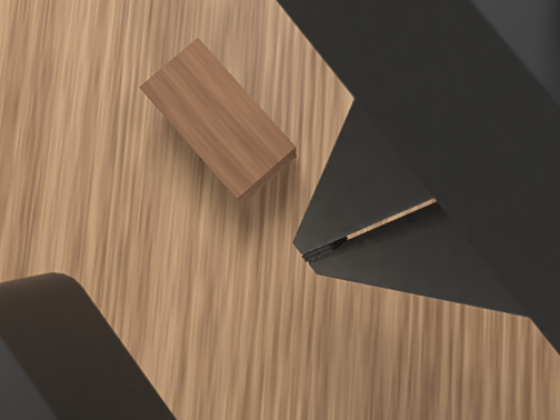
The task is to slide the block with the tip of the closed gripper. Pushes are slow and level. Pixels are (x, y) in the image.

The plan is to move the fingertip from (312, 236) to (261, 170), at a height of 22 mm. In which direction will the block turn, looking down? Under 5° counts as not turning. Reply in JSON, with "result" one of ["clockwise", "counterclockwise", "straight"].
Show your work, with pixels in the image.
In the image, it goes mostly up.
The center of mass is at (224, 125).
The push's line passes through the center of mass.
Pushing up, through the center of mass, slides it with almost no turn.
Answer: {"result": "straight"}
